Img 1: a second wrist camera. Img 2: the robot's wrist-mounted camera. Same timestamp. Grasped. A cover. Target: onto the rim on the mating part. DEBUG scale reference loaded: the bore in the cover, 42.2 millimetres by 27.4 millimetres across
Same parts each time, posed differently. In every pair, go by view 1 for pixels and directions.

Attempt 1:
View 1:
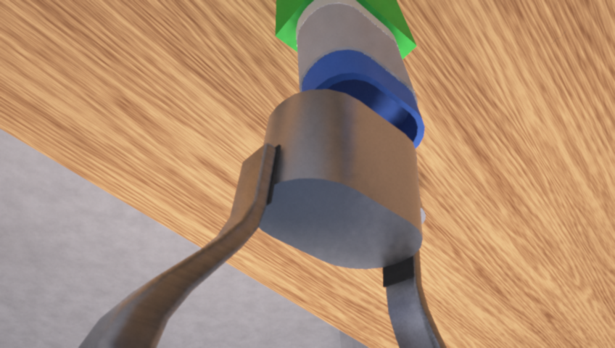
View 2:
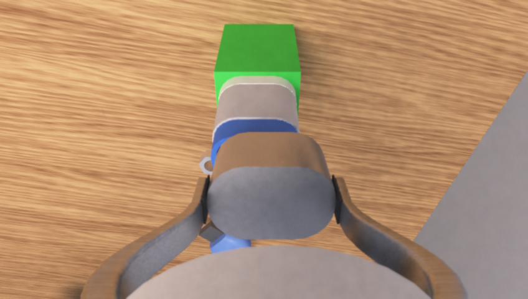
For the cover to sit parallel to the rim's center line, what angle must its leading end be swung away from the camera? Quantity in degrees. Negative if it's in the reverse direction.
7

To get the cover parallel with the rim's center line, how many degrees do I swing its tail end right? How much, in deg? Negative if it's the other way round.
9

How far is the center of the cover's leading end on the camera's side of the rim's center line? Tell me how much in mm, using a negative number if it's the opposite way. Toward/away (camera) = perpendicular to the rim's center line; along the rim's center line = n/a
2.1
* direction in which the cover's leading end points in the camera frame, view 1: [0.09, -0.79, 0.61]

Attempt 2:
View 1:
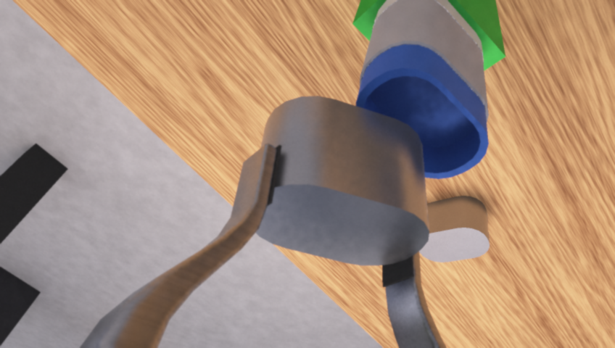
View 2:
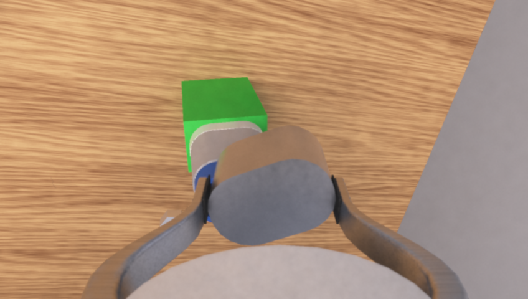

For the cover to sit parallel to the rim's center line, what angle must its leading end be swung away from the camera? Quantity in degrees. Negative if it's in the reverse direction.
9

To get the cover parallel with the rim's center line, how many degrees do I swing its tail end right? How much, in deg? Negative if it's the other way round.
-8

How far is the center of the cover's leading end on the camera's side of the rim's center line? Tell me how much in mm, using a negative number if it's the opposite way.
-6.6
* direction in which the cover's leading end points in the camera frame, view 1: [0.09, -0.79, 0.61]

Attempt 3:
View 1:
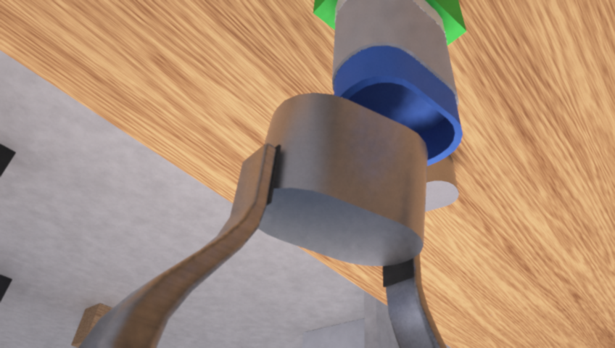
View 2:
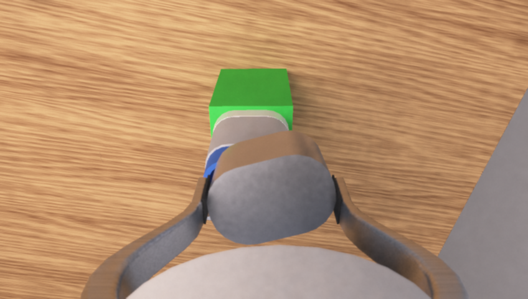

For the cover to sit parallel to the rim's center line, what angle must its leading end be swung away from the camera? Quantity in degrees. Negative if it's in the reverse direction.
6

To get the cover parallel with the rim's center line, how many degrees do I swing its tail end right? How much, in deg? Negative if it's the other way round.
7

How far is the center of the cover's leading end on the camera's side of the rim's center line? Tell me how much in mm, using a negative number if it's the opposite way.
-0.2
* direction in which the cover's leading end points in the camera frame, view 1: [0.18, -0.83, 0.53]

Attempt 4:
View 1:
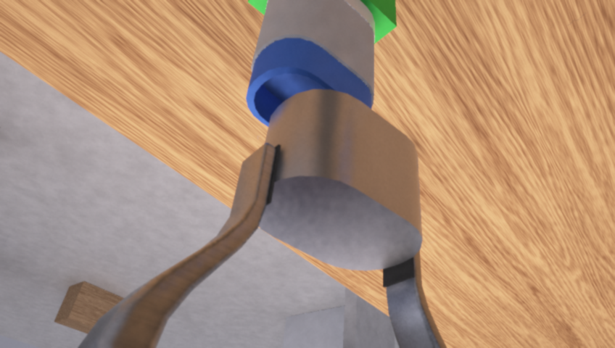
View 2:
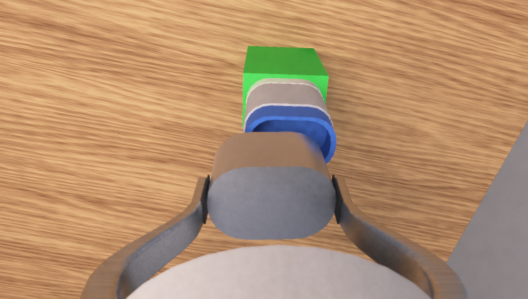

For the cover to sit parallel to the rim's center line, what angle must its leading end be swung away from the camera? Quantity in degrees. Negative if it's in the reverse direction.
-1

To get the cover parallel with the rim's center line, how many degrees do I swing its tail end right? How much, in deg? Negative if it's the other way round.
1

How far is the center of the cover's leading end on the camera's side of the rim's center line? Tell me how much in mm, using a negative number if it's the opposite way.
-1.4
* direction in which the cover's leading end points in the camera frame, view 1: [0.11, -0.78, 0.62]

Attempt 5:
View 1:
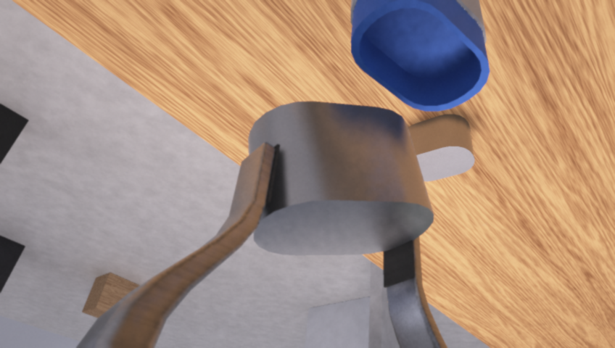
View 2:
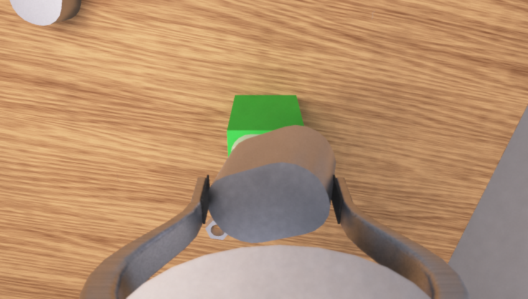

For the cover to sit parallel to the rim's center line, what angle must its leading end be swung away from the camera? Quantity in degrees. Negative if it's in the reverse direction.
6

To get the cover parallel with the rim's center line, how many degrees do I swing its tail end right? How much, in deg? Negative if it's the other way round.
-12

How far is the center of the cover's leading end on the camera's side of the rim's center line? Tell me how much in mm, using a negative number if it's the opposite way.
-16.5
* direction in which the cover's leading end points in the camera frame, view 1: [-0.12, -0.84, 0.52]

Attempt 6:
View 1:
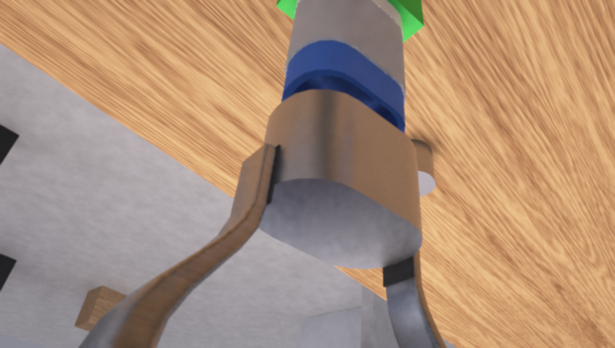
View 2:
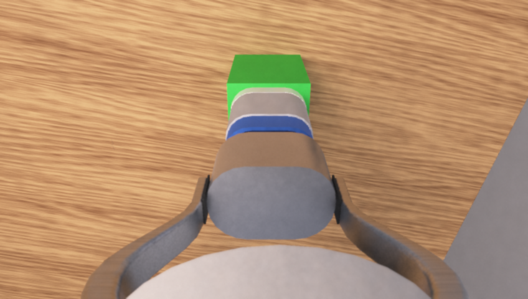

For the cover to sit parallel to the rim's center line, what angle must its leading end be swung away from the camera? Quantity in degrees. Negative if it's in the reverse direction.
0

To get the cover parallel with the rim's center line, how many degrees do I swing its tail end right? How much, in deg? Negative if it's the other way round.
0

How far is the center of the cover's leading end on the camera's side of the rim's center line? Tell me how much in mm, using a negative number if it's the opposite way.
0.0
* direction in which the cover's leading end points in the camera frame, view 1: [0.09, -0.79, 0.61]
